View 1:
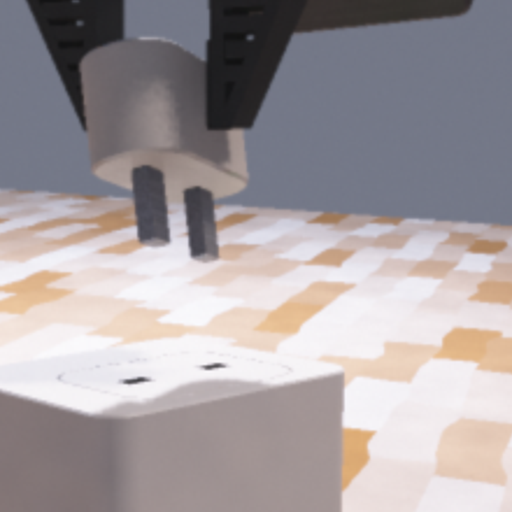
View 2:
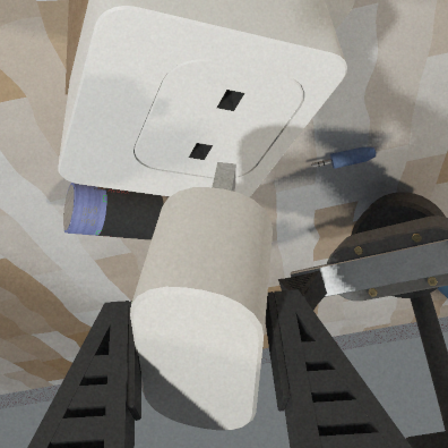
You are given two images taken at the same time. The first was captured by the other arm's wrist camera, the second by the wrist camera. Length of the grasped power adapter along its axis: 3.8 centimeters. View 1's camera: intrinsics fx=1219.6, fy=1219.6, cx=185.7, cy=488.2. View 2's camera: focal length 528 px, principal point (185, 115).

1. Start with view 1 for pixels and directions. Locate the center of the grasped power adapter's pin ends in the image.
(181, 252)
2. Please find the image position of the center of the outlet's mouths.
(175, 373)
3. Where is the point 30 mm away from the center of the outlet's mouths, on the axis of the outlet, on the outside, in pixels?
(173, 231)
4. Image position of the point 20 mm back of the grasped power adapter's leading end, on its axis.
(171, 159)
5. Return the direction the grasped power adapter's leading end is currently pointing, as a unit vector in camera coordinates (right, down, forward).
[0.11, 0.99, -0.03]
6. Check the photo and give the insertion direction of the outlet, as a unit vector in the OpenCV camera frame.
[0.02, 0.96, 0.29]
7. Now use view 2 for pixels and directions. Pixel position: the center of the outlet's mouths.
(214, 127)
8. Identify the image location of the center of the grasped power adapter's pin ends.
(226, 208)
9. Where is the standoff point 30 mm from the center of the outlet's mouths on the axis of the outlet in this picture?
(225, 231)
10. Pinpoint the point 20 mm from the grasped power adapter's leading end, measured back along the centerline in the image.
(212, 281)
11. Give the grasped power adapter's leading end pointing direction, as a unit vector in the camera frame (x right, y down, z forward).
[0.19, -0.59, 0.79]
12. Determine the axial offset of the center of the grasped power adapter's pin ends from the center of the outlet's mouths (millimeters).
25
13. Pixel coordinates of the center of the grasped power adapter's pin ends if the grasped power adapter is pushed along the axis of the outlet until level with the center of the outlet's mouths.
(217, 122)
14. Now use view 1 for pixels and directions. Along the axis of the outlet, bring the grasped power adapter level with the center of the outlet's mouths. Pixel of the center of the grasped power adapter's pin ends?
(183, 371)
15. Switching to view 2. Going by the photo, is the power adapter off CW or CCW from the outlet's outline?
It's off 21.3° CCW.
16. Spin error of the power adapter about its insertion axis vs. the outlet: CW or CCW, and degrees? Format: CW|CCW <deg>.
CCW 21.3
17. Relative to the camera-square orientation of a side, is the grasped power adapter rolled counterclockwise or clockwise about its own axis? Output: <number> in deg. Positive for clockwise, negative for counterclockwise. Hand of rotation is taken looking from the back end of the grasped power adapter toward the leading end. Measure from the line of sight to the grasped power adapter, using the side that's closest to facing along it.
-6.5
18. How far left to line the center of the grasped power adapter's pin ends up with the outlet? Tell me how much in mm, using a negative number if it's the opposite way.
1
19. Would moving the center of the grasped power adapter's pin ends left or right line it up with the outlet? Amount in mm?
1 mm left
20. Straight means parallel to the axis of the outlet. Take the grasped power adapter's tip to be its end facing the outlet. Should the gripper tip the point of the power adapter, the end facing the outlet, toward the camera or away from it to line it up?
Toward the camera
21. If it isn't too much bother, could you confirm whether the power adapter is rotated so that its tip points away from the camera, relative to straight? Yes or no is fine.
Yes
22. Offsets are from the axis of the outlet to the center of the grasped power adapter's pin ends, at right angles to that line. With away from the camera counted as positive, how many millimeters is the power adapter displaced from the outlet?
-2 mm
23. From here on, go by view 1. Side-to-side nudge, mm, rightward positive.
-2 mm
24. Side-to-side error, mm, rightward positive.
2 mm
